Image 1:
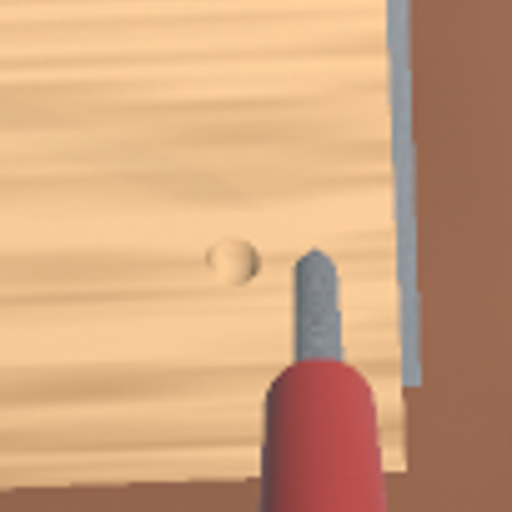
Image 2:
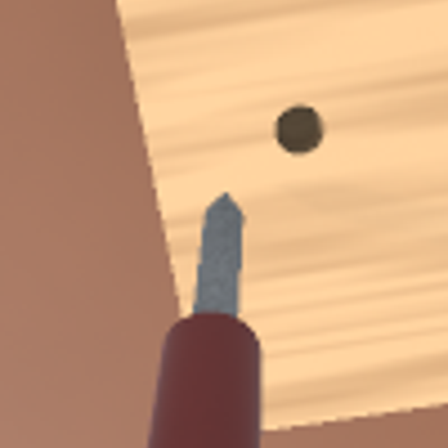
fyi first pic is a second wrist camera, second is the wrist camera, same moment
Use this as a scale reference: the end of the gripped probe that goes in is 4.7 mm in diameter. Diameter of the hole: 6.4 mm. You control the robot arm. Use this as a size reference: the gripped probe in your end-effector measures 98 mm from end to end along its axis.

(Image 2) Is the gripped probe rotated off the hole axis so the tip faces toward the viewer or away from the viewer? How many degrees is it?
toward, 3°
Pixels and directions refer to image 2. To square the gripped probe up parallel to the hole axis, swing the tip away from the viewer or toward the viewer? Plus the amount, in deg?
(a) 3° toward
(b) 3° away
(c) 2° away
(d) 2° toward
b
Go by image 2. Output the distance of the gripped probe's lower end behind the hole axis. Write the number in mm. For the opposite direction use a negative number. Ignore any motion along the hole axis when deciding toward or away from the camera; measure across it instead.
4.8
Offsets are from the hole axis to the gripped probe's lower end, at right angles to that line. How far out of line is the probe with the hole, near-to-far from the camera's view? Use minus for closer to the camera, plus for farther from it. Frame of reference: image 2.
+4.8 mm
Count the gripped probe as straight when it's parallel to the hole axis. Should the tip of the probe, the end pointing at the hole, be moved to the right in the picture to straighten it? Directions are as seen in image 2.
No
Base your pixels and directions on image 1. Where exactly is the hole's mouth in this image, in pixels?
(233, 261)
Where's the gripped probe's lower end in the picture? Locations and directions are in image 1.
(314, 250)
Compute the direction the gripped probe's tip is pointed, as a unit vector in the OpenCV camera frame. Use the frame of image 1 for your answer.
[-0.09, -0.49, 0.87]
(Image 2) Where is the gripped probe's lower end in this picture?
(225, 195)
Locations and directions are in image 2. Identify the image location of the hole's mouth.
(299, 130)
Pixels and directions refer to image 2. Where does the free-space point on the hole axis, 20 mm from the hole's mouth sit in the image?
(311, 182)
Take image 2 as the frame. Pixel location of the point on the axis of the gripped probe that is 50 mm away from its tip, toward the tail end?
(206, 421)
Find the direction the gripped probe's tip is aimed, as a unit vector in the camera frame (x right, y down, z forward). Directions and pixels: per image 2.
[0.00, -0.57, 0.82]
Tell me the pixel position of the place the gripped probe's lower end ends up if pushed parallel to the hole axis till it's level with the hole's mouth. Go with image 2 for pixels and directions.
(225, 175)
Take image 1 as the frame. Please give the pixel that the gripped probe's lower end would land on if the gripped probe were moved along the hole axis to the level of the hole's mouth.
(317, 224)
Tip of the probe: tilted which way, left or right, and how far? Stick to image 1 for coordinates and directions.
2° to the left
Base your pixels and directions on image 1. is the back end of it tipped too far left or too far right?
right
